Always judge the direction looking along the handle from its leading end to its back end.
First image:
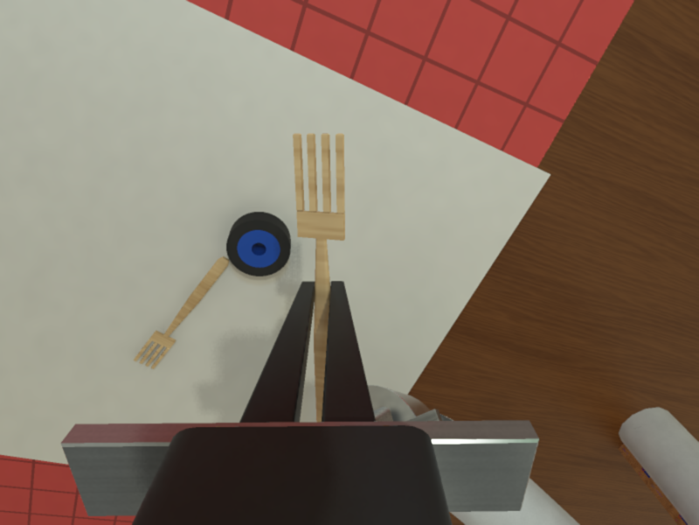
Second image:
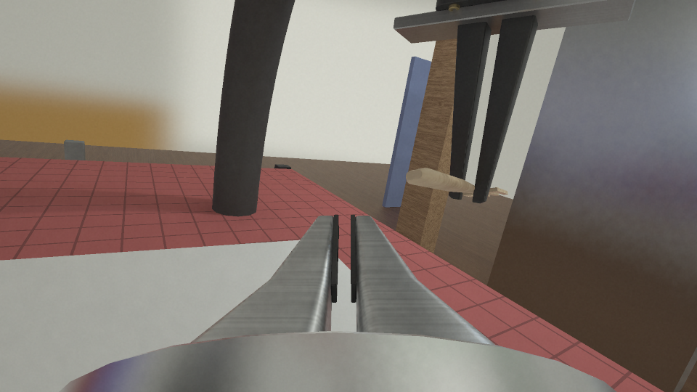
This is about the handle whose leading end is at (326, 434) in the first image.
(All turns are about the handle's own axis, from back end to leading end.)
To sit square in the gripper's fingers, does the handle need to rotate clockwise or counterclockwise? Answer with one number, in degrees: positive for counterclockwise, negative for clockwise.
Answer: -18
